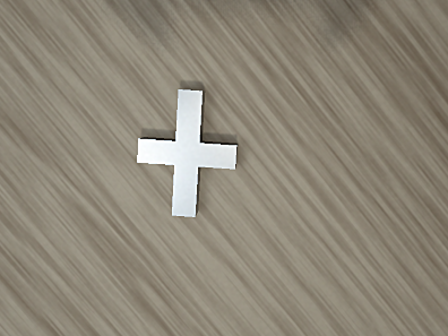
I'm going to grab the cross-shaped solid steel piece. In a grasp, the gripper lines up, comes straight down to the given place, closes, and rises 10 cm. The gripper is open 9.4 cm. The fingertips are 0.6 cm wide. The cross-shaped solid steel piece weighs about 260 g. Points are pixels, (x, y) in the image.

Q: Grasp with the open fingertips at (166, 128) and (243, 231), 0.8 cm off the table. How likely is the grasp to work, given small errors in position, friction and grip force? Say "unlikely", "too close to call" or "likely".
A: likely
